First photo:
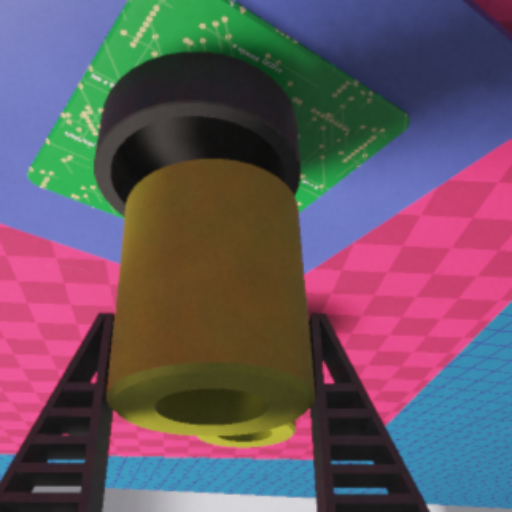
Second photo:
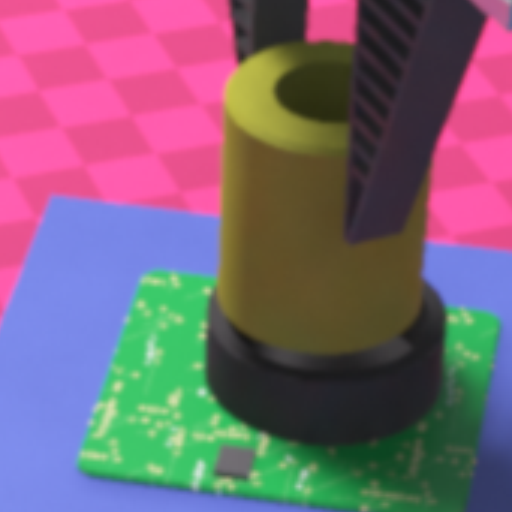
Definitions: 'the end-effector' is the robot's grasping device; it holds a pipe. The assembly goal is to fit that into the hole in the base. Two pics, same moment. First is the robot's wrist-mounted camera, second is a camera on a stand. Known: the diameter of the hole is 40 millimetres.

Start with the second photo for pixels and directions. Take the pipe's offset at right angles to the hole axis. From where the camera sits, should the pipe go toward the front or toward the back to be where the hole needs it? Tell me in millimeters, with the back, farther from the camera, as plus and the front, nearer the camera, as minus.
+4.8 mm

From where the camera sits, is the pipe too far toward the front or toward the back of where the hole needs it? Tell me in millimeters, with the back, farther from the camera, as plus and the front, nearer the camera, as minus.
-4.8 mm

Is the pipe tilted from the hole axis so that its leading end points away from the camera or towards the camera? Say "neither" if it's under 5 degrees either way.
neither
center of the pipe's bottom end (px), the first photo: [212, 218]
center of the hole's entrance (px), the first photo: [198, 181]
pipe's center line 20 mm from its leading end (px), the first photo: [212, 294]
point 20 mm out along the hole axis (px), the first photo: [195, 253]
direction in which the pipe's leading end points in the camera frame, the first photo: [-0.01, -0.86, 0.51]
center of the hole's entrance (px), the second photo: [327, 311]
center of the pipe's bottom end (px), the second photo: [319, 292]
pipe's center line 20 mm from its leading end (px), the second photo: [324, 206]
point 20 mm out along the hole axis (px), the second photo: [333, 225]
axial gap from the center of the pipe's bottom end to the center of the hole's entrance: 7.5 mm
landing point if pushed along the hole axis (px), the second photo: [316, 324]
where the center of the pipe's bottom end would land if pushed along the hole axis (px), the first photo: [212, 192]

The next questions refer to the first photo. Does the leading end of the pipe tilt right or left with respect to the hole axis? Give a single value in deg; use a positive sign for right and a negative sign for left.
-1

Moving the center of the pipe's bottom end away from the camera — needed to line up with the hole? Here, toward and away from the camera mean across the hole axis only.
no

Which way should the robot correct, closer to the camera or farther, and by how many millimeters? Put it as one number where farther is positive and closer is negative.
-3.7 mm
